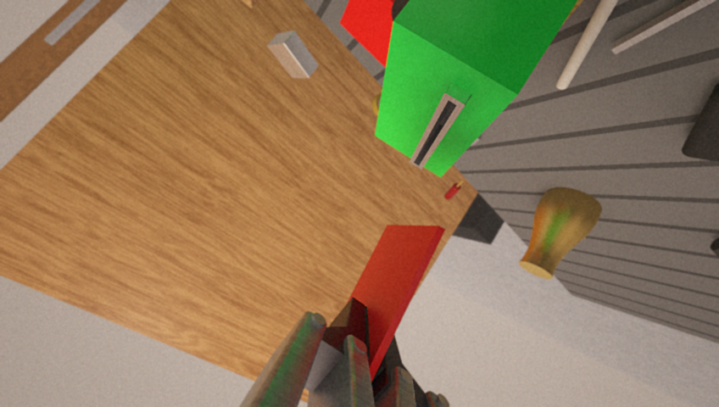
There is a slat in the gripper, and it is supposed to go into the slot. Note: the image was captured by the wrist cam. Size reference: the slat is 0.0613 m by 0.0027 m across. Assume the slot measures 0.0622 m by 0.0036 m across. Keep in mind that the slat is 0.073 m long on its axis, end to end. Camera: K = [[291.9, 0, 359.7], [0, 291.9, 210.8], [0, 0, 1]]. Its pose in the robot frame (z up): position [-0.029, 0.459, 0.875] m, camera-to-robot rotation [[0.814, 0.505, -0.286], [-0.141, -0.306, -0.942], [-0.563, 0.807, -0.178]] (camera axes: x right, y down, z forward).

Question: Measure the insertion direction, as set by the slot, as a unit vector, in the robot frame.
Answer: [0.00, 0.00, -1.00]
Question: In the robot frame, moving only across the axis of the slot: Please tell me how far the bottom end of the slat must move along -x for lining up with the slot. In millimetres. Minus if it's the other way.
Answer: 13
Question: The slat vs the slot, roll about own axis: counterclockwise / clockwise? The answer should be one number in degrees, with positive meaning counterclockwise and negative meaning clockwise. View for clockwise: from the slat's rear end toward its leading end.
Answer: -13
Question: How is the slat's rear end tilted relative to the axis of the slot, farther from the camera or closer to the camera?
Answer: farther
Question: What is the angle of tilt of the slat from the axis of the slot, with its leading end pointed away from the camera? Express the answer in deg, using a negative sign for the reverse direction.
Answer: -4
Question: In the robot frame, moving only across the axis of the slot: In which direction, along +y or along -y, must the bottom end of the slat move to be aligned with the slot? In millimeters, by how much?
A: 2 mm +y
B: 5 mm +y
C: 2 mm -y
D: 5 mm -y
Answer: A
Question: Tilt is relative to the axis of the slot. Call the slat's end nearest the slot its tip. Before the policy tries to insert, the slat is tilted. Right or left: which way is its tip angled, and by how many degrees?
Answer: Left, 6 degrees
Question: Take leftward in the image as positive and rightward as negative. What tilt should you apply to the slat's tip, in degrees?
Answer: -6°
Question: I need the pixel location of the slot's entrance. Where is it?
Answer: [430, 140]
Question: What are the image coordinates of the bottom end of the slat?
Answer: [409, 226]
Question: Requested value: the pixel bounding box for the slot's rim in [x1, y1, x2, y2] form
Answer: [413, 100, 456, 166]
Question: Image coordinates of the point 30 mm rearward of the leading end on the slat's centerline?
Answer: [377, 289]
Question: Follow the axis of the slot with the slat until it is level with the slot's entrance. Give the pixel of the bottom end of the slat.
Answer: [455, 155]
